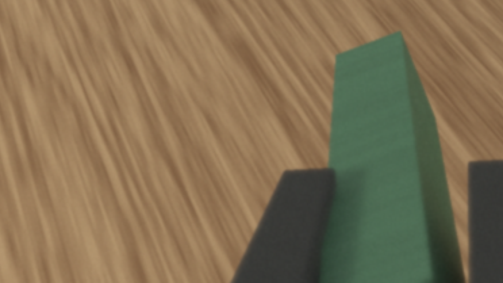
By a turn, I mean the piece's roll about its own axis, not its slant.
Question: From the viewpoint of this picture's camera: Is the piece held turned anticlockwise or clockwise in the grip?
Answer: Anticlockwise
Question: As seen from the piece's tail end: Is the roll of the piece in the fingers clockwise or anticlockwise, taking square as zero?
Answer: Anticlockwise
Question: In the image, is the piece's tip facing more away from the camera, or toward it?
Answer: Away
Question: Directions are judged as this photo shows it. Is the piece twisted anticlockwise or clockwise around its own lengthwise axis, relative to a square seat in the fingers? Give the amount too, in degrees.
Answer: 16.2° anticlockwise
